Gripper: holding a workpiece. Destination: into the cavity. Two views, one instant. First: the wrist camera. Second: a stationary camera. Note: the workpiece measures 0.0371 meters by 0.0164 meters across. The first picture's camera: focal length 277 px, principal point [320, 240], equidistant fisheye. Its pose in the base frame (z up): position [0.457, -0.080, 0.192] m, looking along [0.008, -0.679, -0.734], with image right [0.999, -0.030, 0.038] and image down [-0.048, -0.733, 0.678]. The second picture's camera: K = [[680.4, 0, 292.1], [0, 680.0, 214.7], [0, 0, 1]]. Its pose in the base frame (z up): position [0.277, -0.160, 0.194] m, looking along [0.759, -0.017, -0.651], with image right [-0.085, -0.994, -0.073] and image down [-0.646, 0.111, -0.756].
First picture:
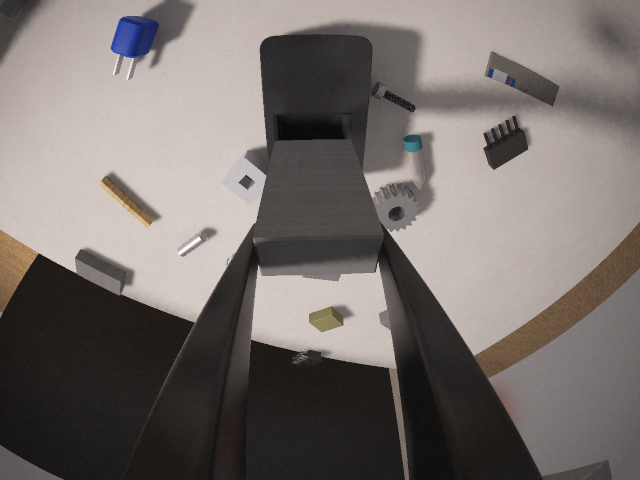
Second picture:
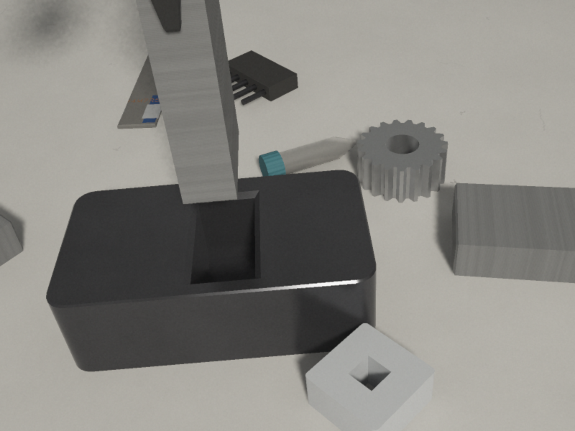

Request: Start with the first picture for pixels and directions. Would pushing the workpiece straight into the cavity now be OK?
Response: Yes. It's lined up and straight, so slide it straight in.
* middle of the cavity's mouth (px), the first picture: [312, 132]
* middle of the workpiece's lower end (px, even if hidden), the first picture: [313, 154]
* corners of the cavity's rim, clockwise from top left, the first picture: [276, 116], [349, 115], [347, 148], [278, 149]
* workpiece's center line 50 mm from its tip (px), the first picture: [316, 213]
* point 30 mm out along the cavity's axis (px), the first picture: [313, 153]
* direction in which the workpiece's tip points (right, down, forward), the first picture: [-0.04, -0.68, 0.73]
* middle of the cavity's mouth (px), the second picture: [223, 234]
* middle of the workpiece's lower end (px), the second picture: [213, 167]
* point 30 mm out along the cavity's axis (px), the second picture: [210, 165]
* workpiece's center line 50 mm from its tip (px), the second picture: [185, 21]
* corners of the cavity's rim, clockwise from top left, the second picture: [196, 199], [254, 194], [254, 274], [189, 280]
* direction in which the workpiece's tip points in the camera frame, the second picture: [0.08, 0.76, 0.65]
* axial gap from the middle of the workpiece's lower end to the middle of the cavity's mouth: 30 mm
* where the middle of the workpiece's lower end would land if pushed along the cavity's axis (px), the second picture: [225, 234]
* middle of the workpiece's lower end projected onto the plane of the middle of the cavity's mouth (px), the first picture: [312, 133]
